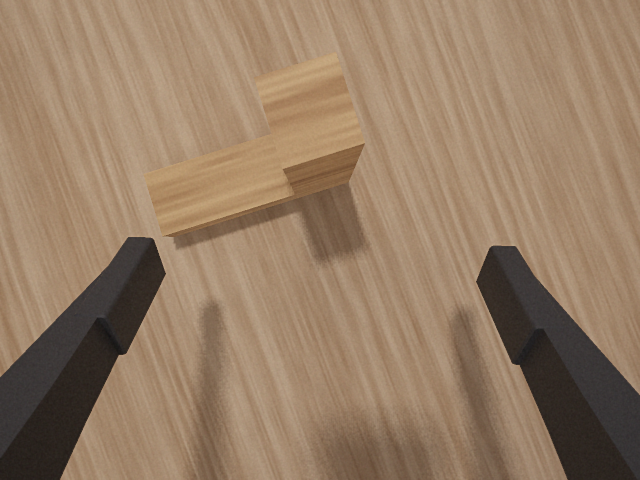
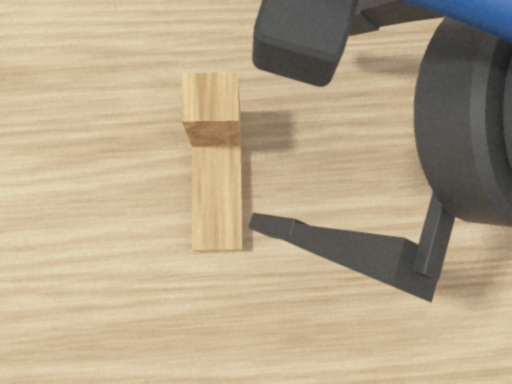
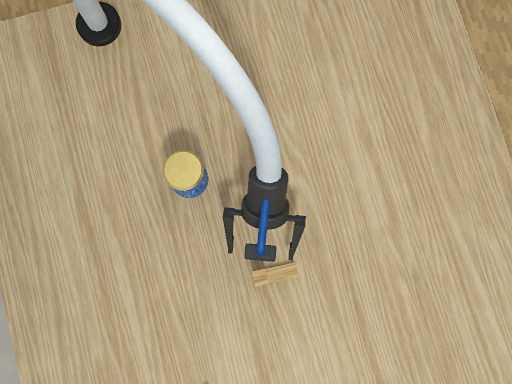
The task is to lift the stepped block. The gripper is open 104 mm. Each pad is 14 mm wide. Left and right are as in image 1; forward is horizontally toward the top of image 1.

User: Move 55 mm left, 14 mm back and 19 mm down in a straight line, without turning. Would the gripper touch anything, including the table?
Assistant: No.
